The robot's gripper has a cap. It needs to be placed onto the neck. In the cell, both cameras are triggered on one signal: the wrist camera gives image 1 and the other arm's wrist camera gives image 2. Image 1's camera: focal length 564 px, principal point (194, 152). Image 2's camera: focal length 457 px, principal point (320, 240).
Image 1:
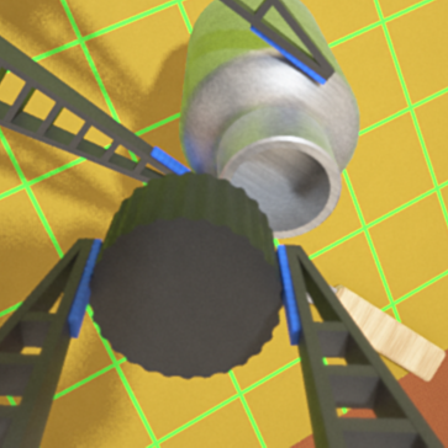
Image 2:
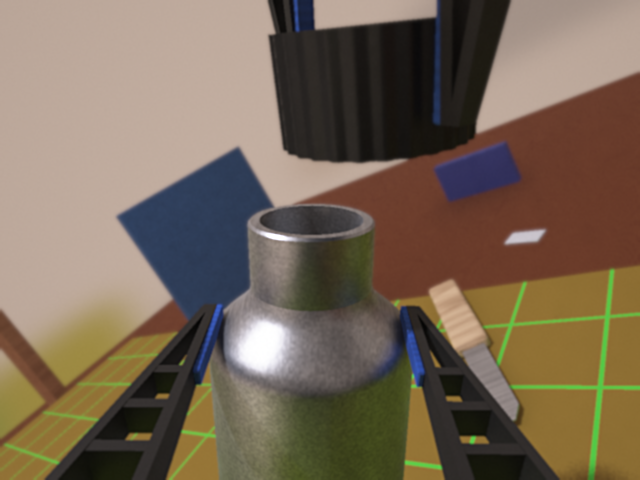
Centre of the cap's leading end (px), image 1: (190, 247)
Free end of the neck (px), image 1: (279, 191)
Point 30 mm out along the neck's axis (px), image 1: (294, 274)
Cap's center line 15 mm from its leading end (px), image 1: (186, 288)
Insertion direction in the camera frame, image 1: [0.03, -0.50, 0.87]
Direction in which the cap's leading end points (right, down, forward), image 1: [0.05, -0.37, 0.93]
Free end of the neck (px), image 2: (311, 218)
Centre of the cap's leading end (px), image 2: (376, 137)
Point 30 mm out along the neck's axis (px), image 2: (311, 87)
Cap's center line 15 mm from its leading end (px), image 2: (372, 52)
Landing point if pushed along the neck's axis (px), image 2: (371, 242)
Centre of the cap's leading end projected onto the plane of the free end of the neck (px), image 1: (193, 192)
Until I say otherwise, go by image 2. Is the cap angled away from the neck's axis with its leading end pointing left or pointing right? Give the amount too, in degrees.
Right, 5.5°
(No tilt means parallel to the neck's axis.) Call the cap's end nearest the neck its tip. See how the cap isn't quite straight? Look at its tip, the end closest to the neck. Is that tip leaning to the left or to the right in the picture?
Right
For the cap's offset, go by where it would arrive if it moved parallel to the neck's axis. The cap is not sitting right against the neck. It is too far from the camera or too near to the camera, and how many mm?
Too near to the camera, by 16.4 mm.
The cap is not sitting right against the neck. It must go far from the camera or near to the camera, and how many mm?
Far from the camera, by 16.4 mm.
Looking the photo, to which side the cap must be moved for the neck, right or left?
Left
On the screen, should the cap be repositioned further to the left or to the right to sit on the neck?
It should be repositioned further to the left.
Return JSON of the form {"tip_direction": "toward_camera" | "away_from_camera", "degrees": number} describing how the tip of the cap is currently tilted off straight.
{"tip_direction": "away_from_camera", "degrees": 6.0}
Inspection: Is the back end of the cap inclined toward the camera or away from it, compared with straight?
The back end is inclined 6.0° toward the camera.
